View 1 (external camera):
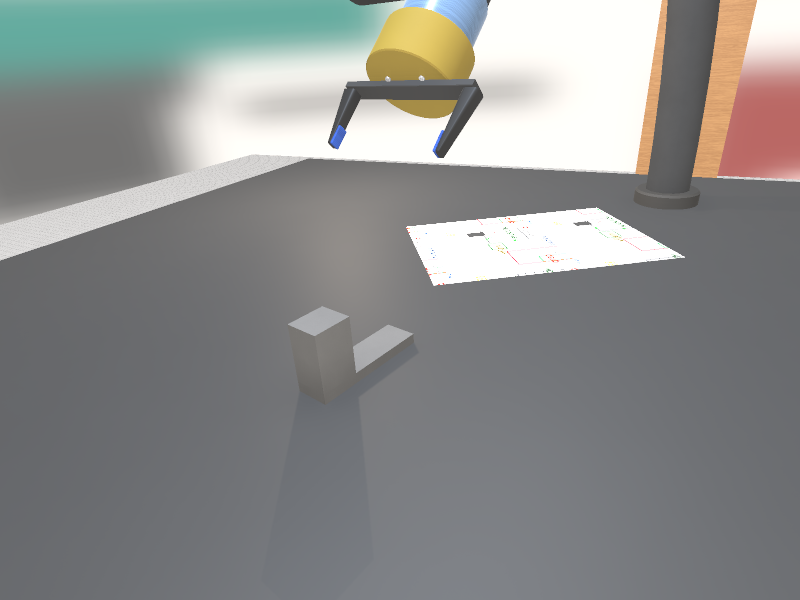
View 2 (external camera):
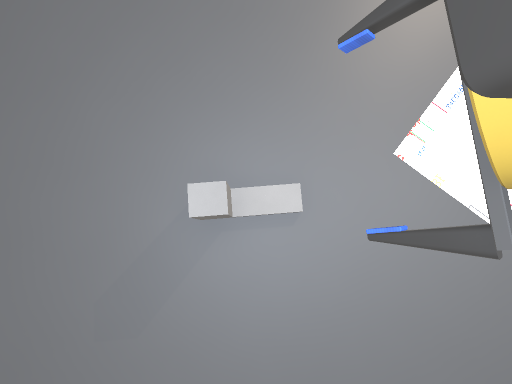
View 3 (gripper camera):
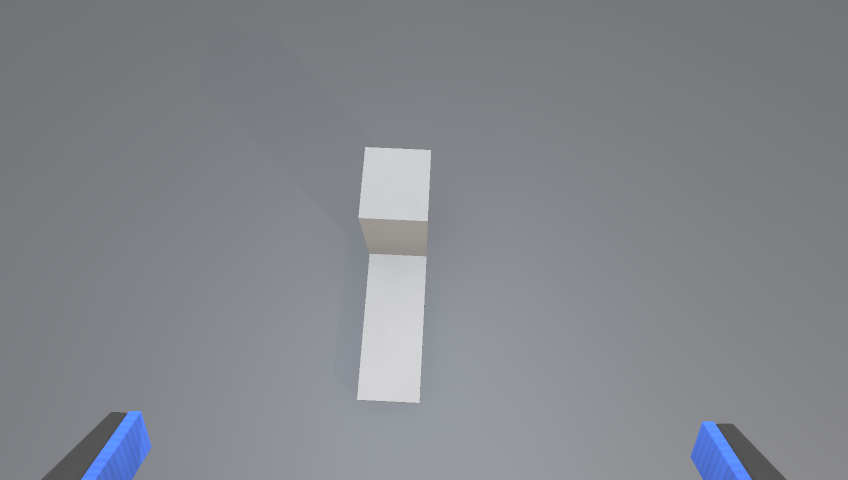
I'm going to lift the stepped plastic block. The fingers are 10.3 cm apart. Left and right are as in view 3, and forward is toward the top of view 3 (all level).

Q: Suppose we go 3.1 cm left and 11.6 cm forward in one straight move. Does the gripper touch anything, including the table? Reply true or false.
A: false
